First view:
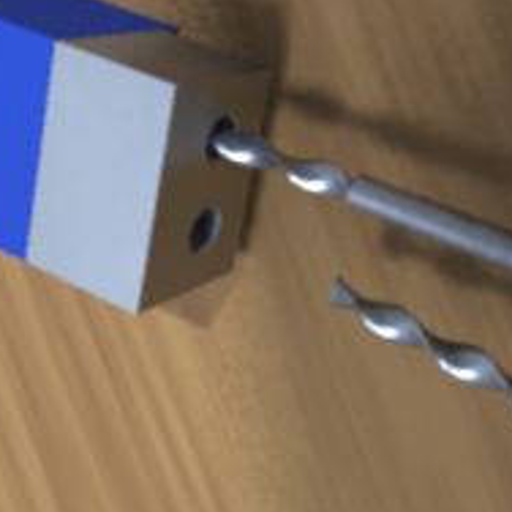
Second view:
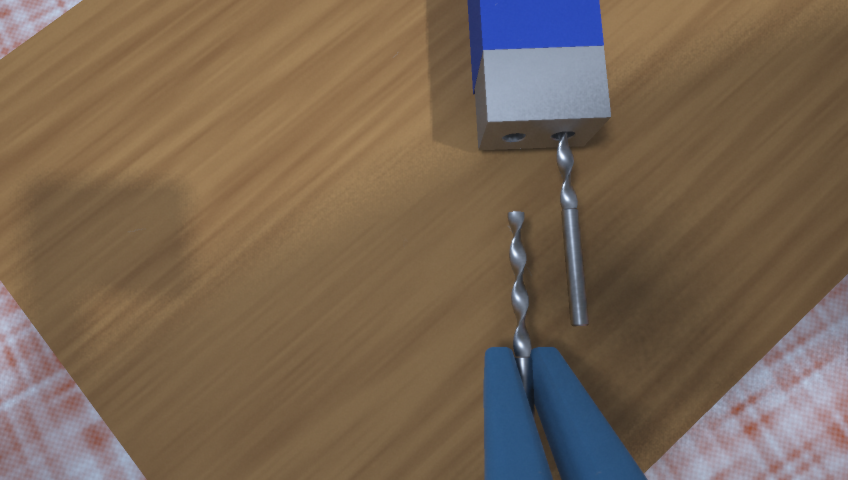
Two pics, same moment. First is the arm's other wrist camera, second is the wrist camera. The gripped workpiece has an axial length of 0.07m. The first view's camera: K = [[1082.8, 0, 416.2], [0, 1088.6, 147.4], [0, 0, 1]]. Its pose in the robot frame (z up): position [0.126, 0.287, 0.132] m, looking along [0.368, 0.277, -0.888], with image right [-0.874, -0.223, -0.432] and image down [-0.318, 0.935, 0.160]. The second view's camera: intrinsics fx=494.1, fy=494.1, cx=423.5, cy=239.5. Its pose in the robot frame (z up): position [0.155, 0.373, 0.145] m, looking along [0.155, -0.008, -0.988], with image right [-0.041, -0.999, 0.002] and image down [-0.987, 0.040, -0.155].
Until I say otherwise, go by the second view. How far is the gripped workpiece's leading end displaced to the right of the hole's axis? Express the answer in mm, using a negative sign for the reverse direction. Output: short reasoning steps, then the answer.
Leading end at (515, 212), hole at (514, 137)
Gap along the axis ≈ 21.1 mm
Pushed straight in, it lands at (510, 139)
Its miss has a component of 3.7 px to the left
Scale that way ≈ 3.65 px/mm
Offset = 3.7 / 3.65 = 1.0 mm
Answer: -1.0

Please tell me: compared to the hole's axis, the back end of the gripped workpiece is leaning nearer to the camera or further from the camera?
Nearer

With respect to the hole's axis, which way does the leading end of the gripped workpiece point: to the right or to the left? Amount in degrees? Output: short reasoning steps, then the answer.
Leading end at (515, 212)
30 mm back along its center line: (521, 323)
If it were straight, that would be at (523, 323)
The difference has a component of 2.6 px to the left
At about 3.9 px/mm, that's 2.6 / 3.9 = 0.7 mm
Its back end leans asin(0.7 / 30) = 1° that way, so its leading end points to the right
Answer: 1 degree right

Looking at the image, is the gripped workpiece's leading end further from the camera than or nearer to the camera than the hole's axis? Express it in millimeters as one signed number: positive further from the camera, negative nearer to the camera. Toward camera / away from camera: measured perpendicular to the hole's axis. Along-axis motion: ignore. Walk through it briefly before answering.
The second view: leading end at (515, 212), hole at (514, 137)
The first view: leading end at (335, 290), hole at (204, 230)
Let g be the gap along the axis, d the offset away from the second view's camera, and s the offset to the right in the second view
s ≈ -1.0 mm
In the second view it looks 20.1 mm out along the axis: 0.94 g + 0.34 d = 20.1
In the first view it looks 0.4 mm across the axis (down is positive): -0.61 d - 0.79 s = 0.4
Solving: g = 21.2 mm, d = 0.6 mm
Answer: 0.6
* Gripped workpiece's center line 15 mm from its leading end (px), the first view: (428, 341)
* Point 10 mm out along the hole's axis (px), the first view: (264, 256)
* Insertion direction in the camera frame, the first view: [-0.87, -0.32, 0.37]
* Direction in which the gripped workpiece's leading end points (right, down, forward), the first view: [-0.82, -0.37, 0.44]
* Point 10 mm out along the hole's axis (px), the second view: (516, 172)
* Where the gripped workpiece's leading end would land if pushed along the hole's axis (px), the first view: (207, 235)
